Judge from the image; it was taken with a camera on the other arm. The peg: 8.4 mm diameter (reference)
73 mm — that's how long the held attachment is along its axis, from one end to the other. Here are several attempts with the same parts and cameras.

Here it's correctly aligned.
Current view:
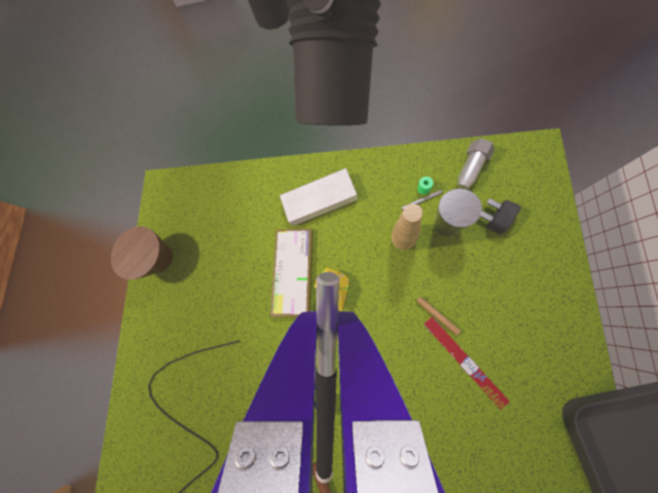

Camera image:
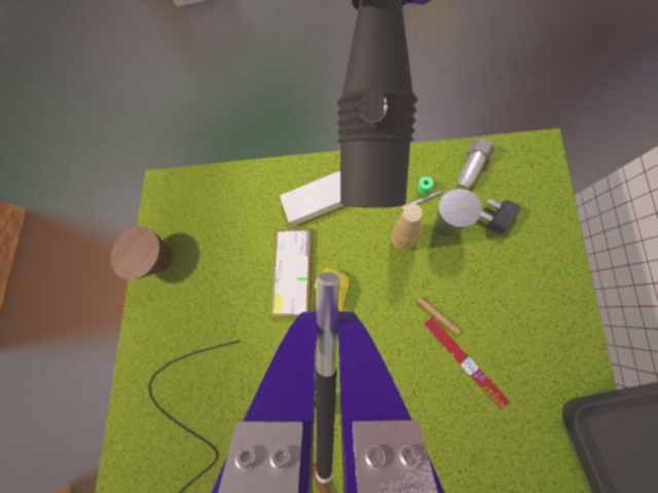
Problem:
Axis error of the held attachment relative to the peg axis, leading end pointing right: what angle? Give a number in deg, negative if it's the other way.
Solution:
2
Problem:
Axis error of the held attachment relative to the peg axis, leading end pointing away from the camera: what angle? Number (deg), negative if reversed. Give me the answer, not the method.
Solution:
-11
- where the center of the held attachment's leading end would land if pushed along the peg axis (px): (364,282)

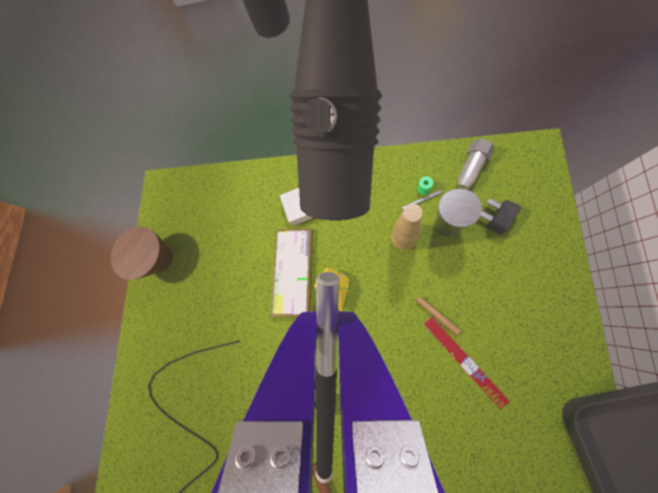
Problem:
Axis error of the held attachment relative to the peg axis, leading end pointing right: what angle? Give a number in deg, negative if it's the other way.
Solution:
1
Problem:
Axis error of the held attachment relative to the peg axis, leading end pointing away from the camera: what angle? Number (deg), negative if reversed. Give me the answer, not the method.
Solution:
1
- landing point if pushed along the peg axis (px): (332,293)

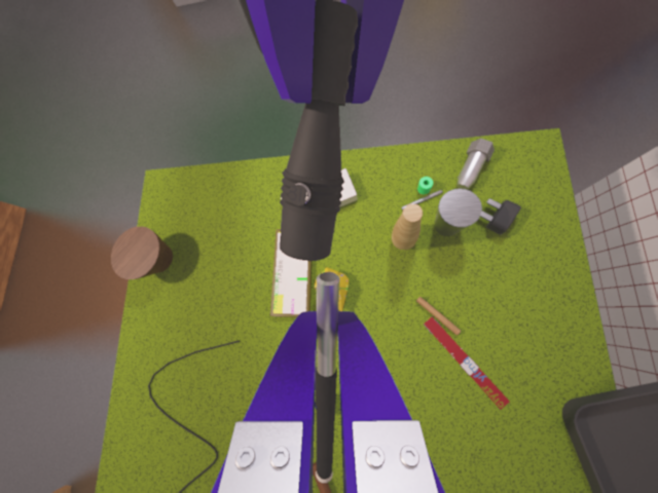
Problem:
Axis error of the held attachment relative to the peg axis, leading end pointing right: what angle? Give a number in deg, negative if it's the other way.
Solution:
-7
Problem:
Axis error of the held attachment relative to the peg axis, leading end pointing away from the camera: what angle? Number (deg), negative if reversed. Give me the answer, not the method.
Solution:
-4
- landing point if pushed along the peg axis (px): (305,262)

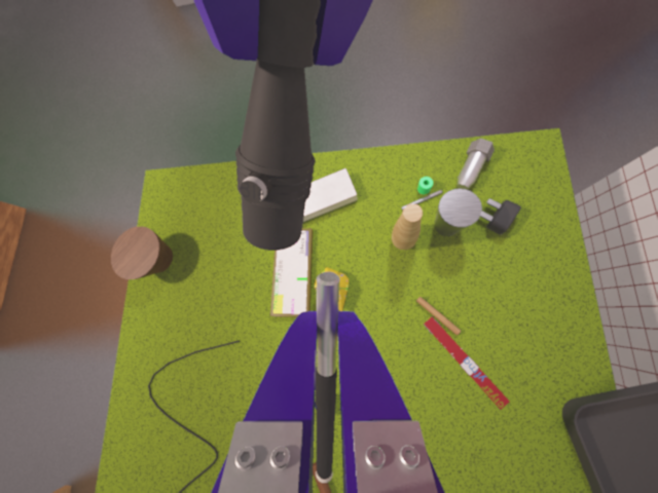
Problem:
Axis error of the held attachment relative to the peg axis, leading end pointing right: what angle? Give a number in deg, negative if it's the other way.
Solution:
-7
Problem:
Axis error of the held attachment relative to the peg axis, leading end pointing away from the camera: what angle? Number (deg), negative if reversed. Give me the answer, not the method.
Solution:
16
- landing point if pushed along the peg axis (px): (276,271)
